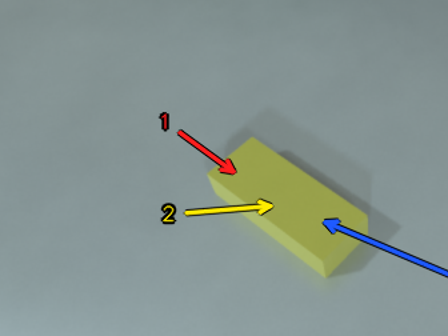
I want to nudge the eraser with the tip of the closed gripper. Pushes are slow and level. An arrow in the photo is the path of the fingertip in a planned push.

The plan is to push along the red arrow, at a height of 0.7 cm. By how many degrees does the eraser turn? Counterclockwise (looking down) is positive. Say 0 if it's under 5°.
0
